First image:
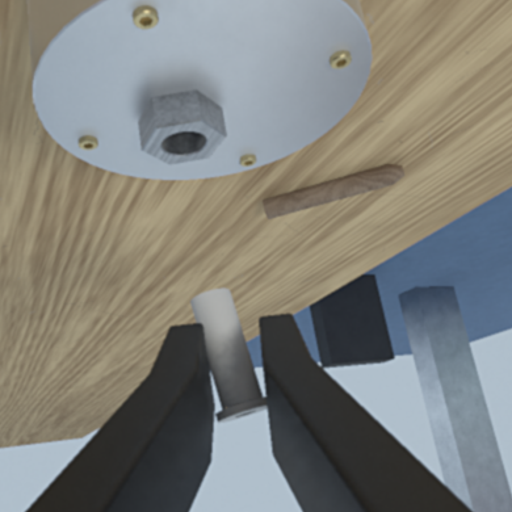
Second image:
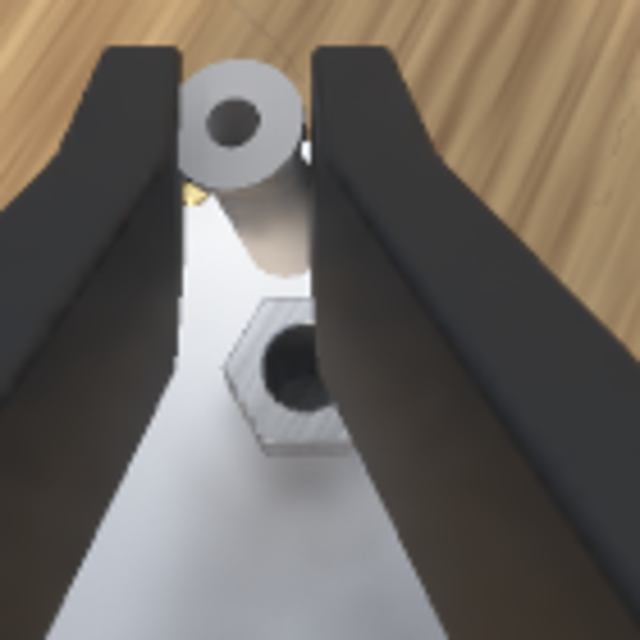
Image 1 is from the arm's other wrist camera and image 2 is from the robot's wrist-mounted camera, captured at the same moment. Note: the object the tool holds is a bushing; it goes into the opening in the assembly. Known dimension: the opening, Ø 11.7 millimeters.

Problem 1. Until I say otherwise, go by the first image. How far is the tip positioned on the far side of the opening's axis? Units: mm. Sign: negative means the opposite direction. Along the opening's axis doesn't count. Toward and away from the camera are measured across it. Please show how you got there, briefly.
The first image: tip at (210, 296), opening at (184, 144)
The second image: tip at (288, 234), opening at (305, 366)
Let g be the gap along the axis, d the offset away from the first image's camera, and s the offset to the right in the first image
s ≈ 0.8 mm
In the first image it looks 36.8 mm out along the axis: 0.86 g + 0.51 d = 36.8
In the second image it looks 14.3 mm out along the axis: 0.28 g + 0.95 d + 0.15 s = 14.3
Solving: g = 41.1 mm, d = 2.8 mm
So: +2.8

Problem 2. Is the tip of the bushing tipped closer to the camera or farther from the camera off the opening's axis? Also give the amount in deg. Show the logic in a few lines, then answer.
Tip at (210, 296)
20 mm back along its center line: (234, 375)
If it were straight, that would be at (222, 377)
The difference has a component of 0.1 px closer to the camera
At about 0.63 px/mm, that's 0.1 / 0.63 = 0.2 mm
Its tail end leans asin(0.2 / 20) = 1° that way, so its tip points farther from the camera
So: Farther, 1 degree

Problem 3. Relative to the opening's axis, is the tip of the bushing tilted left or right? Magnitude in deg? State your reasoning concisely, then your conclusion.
Tip at (210, 296)
20 mm back along its center line: (234, 375)
If it were straight, that would be at (222, 377)
The difference has a component of 12.1 px right
At about 4.27 px/mm, that's 12.1 / 4.27 = 2.8 mm
Its tail end leans asin(2.8 / 20) = 8° that way, so its tip points left
So: Left, 8 degrees
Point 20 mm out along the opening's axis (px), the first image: (194, 214)
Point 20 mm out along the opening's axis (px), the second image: (300, 319)
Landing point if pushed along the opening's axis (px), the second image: (300, 344)
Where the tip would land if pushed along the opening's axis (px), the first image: (188, 149)

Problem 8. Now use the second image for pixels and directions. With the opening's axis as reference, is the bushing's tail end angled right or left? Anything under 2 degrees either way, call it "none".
Left

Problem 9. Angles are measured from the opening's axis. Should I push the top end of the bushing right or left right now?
Right
